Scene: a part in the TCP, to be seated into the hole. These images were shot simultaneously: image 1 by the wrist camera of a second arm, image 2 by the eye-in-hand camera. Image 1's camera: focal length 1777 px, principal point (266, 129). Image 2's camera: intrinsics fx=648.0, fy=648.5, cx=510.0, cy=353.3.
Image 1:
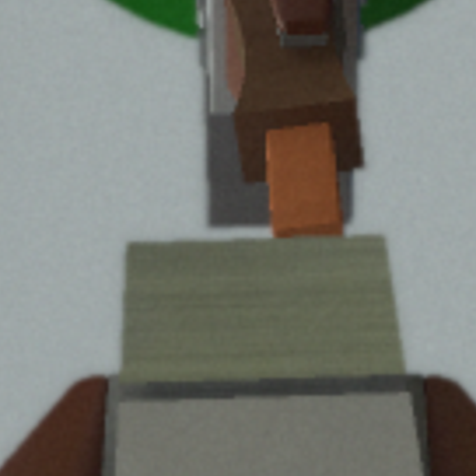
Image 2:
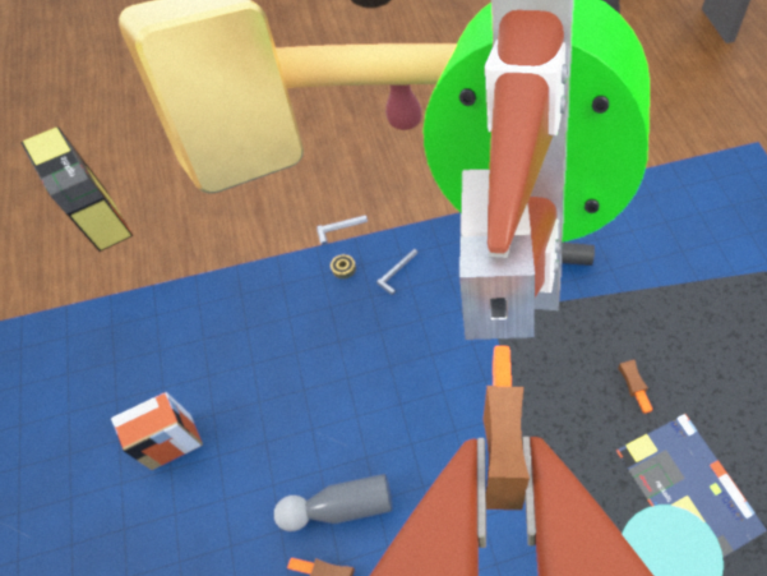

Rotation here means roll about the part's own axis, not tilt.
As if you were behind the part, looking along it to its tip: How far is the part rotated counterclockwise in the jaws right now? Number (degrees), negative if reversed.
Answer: -7
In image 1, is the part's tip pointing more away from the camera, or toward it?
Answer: Toward
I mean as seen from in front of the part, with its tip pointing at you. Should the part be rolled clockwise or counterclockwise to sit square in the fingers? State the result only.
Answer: Clockwise
